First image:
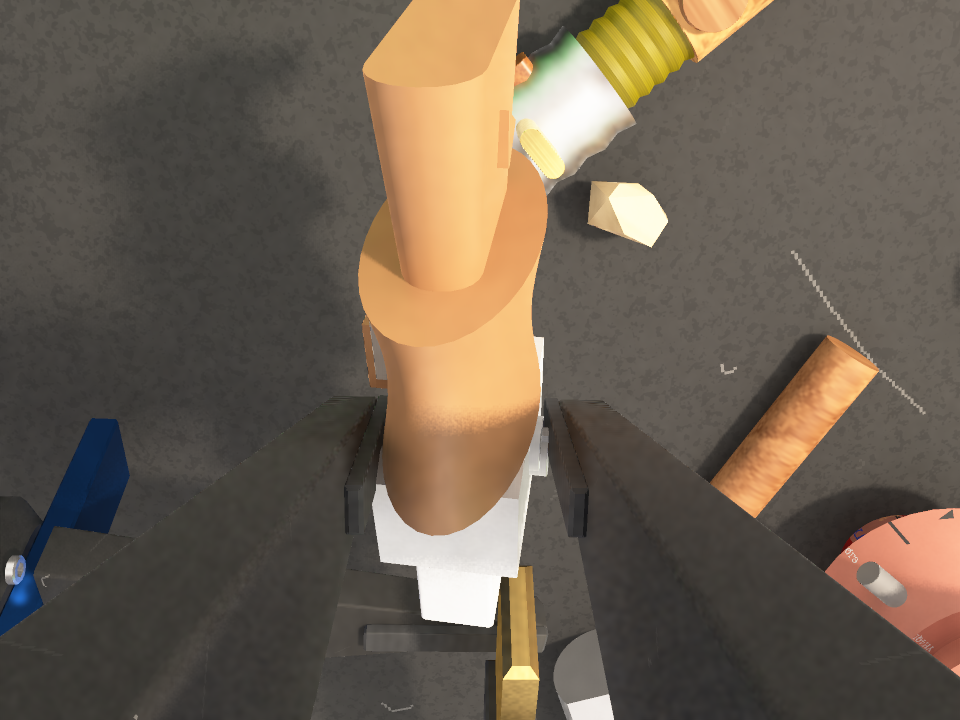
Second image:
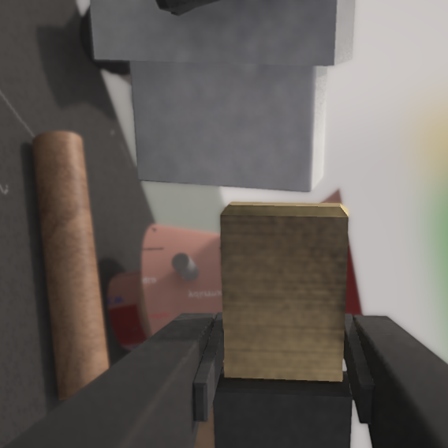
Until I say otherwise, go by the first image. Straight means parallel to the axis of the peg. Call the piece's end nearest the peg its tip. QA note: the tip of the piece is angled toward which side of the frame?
Right

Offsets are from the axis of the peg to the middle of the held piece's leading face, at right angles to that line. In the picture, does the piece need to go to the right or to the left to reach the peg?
It needs to go to the right.

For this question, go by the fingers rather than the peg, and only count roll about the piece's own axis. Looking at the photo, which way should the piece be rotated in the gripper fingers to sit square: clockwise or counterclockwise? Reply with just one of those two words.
counterclockwise

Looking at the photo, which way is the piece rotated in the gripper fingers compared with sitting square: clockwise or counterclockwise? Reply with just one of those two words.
clockwise

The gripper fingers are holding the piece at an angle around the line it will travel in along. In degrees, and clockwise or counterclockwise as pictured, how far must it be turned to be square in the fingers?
9 degrees, counterclockwise

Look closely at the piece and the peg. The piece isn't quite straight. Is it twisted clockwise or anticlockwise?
clockwise

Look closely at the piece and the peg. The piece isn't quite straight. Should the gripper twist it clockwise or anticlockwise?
anticlockwise

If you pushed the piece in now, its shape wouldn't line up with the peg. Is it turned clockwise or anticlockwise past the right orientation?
It's turned clockwise past it.

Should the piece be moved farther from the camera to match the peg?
No

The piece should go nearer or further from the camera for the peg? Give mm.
Nearer, 7.3 mm.
